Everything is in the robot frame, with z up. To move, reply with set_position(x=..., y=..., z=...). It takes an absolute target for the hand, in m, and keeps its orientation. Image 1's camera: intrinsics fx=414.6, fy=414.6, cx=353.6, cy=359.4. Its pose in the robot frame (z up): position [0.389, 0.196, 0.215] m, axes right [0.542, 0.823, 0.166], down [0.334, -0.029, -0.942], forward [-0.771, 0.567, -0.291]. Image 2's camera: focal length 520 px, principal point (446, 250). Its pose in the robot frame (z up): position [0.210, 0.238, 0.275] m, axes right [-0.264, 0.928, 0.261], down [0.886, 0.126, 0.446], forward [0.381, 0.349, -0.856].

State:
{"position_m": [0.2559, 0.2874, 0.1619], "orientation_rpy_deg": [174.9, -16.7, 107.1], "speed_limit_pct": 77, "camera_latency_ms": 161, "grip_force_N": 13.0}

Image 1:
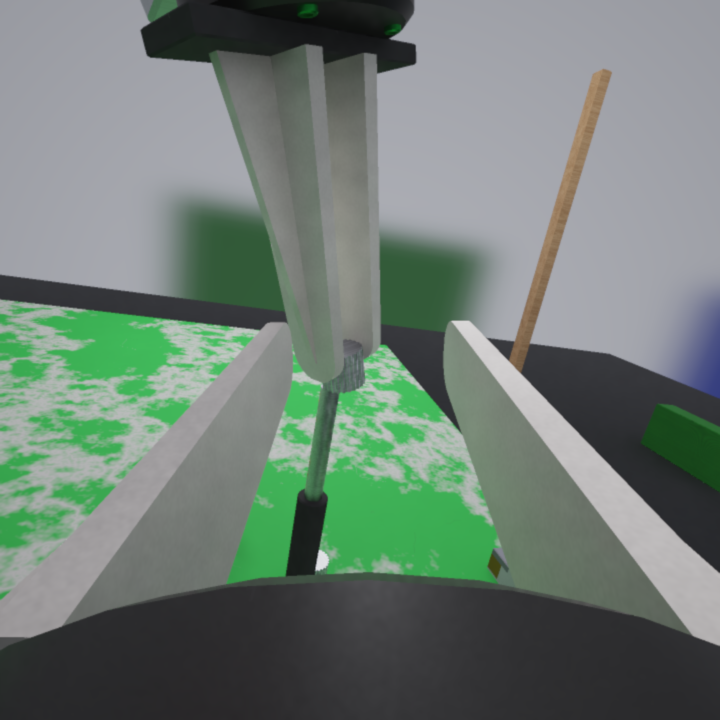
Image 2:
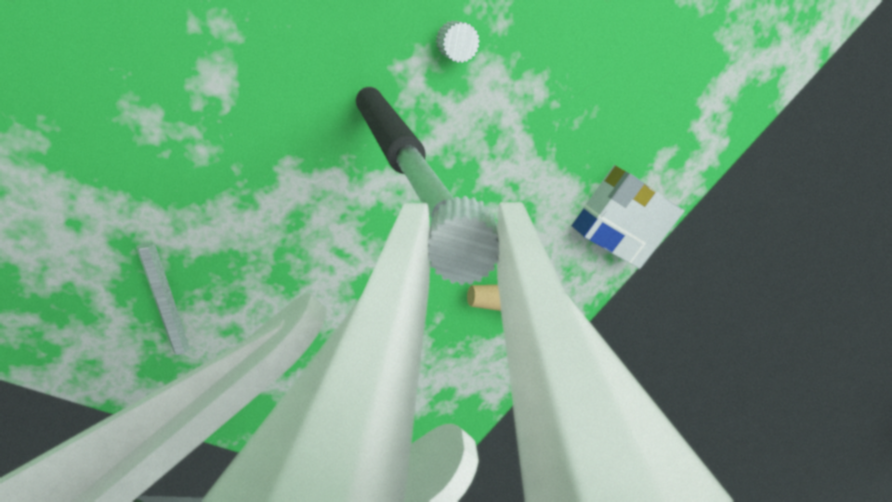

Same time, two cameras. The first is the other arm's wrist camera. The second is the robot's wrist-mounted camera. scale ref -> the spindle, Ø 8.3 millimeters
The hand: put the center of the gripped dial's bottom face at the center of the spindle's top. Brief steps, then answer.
Now at [0.2559, 0.2874, 0.1619]
Move by [-0.0022, -0.0046, -0.0028]
x: 0.2559 - 0.0022 = 0.2537
y: 0.2874 - 0.0046 = 0.2828
z: 0.1619 - 0.0028 = 0.1591
Final answer: set_position(x=0.2537, y=0.2828, z=0.1591)
